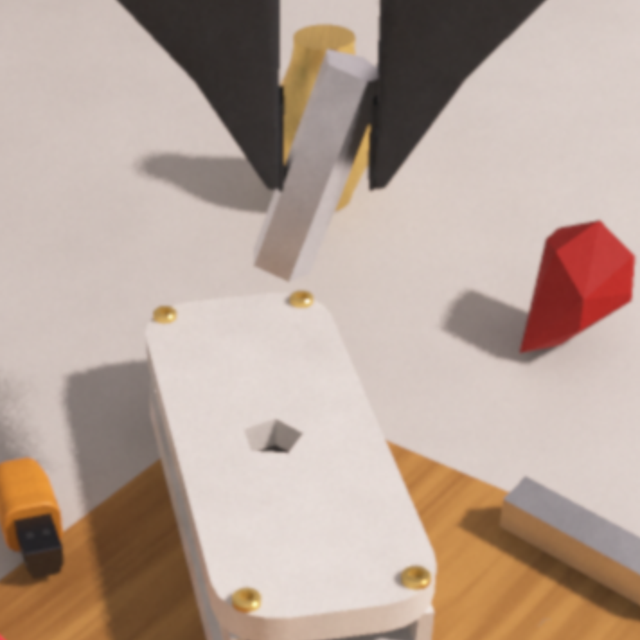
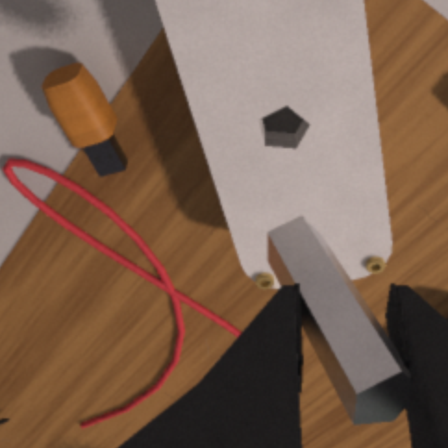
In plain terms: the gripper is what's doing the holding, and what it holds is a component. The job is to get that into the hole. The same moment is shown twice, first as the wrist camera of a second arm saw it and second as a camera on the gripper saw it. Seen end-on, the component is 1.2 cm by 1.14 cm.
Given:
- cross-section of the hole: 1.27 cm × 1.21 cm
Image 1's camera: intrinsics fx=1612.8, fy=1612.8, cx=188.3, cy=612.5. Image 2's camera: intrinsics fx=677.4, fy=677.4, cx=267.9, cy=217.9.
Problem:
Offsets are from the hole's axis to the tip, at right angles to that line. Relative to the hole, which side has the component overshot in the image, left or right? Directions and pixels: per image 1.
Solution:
Right

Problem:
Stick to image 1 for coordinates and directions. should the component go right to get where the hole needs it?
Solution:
no

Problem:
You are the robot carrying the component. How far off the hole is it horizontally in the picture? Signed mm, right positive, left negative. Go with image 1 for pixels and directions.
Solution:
+1 mm

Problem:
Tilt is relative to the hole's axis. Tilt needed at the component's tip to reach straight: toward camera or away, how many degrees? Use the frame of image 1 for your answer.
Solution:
Away, 4°

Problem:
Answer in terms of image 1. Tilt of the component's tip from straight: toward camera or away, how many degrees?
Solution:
Toward, 4°

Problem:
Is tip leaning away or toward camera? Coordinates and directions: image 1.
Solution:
toward

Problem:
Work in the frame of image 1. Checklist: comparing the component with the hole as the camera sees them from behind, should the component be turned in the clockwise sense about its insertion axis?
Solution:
No

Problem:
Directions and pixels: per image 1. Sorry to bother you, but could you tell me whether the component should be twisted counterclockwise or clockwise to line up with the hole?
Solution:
Counterclockwise

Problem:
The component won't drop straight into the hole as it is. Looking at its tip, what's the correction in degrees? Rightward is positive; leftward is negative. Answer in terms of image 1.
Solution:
+19°

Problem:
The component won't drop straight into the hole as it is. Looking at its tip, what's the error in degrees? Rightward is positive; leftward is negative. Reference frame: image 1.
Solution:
-19°

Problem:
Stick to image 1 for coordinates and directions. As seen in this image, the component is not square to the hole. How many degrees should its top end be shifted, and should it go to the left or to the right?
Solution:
19 degrees, to the left
